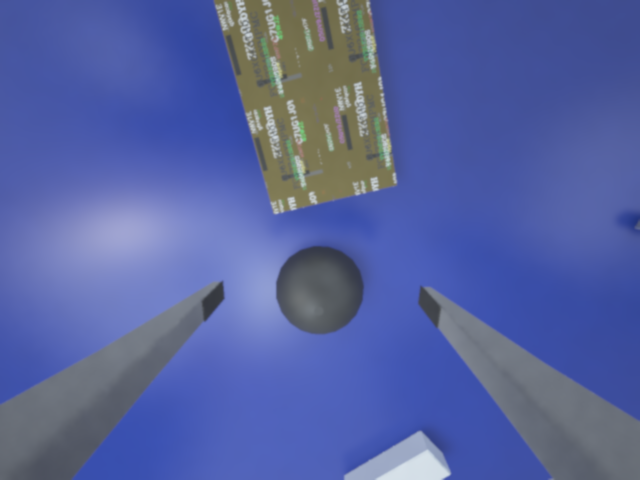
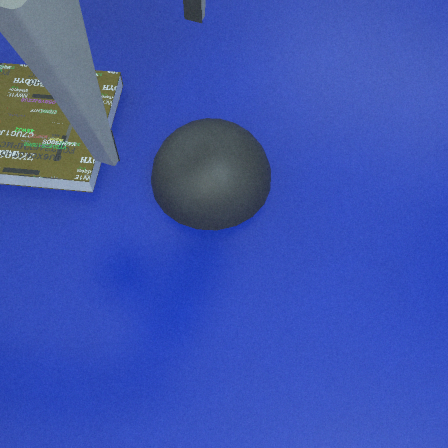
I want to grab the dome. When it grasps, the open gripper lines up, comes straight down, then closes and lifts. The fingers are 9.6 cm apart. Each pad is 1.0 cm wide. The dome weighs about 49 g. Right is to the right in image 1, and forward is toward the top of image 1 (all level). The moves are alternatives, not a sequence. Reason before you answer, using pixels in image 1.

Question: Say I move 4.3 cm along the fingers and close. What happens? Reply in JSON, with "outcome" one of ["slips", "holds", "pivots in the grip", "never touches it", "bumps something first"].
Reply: Open fingertips: [250, 260] and [393, 264]
Their height above the table: 2.0 cm
Way in: clear.
The fingers overlap it by 0.5 cm from their tips.
They meet a corner or a slope.
That's too steep for friction to hold.
Answer: {"outcome": "slips"}

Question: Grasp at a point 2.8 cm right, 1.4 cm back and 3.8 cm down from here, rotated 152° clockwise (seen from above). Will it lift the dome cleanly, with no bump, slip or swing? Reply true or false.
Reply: Open fingertips: [300, 314] and [433, 254]
Their height above the table: 2.5 cm
Way in: a finger hits the dome at [298, 316].
Answer: false
